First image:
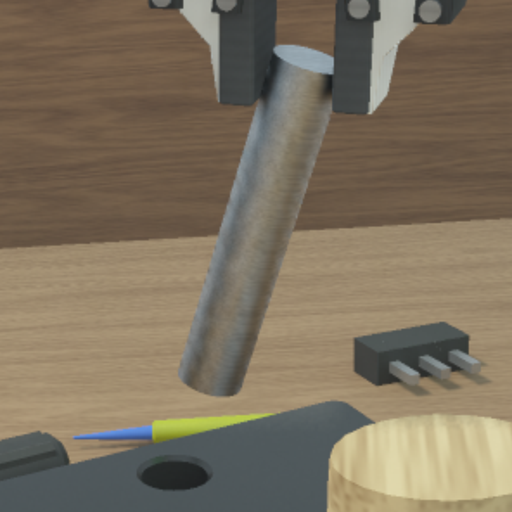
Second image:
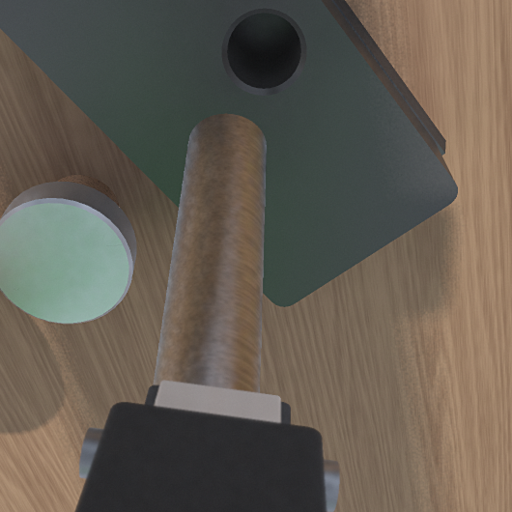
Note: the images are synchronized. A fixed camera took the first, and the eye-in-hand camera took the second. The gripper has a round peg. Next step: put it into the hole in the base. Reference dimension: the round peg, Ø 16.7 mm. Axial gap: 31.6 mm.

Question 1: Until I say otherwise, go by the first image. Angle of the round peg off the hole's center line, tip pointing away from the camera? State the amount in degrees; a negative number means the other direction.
4
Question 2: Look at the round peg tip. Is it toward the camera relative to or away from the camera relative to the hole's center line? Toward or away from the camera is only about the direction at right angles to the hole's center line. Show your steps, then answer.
The first image: tip at [209, 379], hole at [174, 472]
The second image: tip at [227, 146], hole at [264, 53]
Let g be the gap along the axis, d the offset away from the first image's camera, and s the offset to the right in the first image
s ≈ 9.0 mm
In the first image it looks 23.4 mm out along the axis: 0.88 g + 0.47 d - 0.01 s = 23.4
In the second image it looks -7.0 mm across the axis (right is positive): 0.97 d + 0.23 s = -7.0
Solving: g = 31.7 mm, d = -9.4 mm
Answer: Toward
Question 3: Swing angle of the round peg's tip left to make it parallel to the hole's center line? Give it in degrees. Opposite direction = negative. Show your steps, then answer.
Tip at [209, 379]
50 mm back along its center line: [266, 197]
If it were straight, that would be at [211, 186]
The difference has a component of 55.0 px right
At about 4.25 px/mm, that's 55.0 / 4.25 = 12.9 mm
Its rear end leans asin(12.9 / 50) = 15° that way, so its tip points left
Answer: -15
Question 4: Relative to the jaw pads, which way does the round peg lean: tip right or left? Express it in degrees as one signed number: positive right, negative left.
-15
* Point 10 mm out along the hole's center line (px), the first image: [174, 439]
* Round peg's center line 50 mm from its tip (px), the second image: [211, 336]
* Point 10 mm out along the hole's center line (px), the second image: [263, 65]
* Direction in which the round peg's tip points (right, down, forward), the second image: [0.05, -0.77, 0.64]
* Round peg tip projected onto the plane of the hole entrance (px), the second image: [234, 97]
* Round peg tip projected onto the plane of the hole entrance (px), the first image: [208, 489]
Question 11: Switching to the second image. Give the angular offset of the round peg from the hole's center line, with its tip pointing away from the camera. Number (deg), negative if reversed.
-15
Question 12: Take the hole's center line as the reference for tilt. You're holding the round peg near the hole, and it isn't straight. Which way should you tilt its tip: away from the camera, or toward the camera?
away
